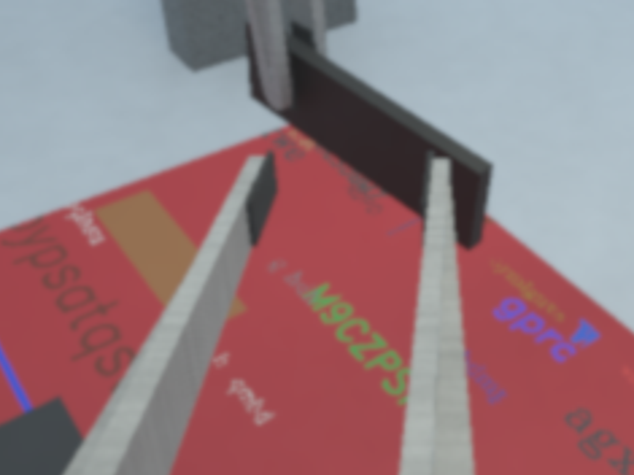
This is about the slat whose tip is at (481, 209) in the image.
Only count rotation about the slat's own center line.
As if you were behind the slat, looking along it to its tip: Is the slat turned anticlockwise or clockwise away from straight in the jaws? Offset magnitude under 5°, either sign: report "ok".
ok
